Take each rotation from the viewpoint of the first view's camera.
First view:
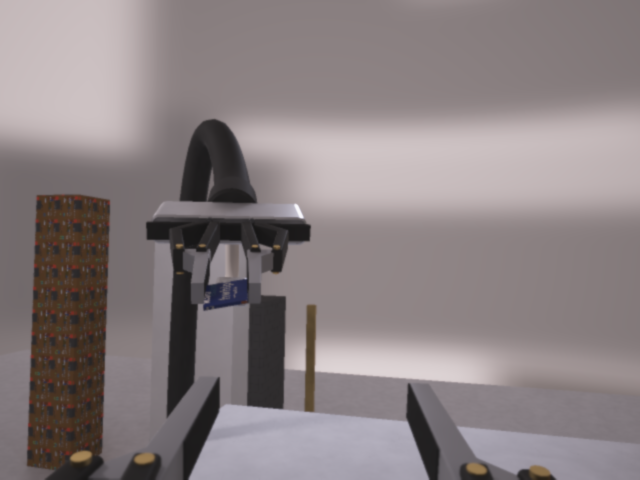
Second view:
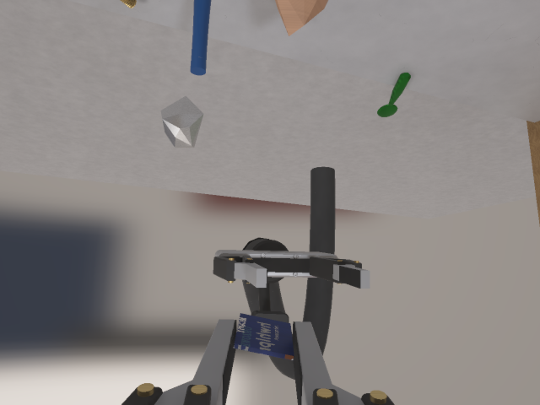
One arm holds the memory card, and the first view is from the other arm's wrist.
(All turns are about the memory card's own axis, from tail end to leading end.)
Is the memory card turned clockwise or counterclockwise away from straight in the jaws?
counterclockwise
